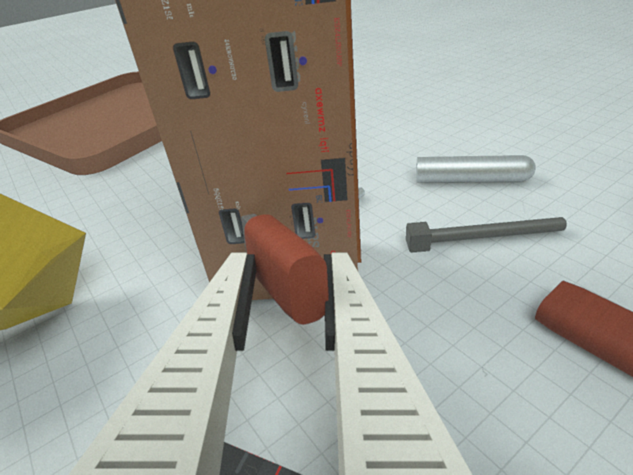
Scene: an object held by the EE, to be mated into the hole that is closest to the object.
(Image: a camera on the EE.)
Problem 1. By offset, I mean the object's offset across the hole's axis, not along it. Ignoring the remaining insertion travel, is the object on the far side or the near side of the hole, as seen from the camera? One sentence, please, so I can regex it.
It is on the near side.

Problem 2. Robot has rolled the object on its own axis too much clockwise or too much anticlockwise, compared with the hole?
clockwise

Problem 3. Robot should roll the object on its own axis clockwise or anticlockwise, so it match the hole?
anticlockwise

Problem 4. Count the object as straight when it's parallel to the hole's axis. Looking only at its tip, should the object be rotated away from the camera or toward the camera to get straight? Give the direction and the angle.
Toward the camera, 24°

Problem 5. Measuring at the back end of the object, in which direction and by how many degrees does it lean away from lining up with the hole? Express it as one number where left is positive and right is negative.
-20°

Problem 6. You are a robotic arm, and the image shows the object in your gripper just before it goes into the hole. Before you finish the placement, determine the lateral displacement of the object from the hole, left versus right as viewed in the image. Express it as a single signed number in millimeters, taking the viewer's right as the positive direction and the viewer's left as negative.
+6 mm

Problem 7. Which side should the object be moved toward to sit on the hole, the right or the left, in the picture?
left

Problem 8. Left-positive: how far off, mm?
-6 mm
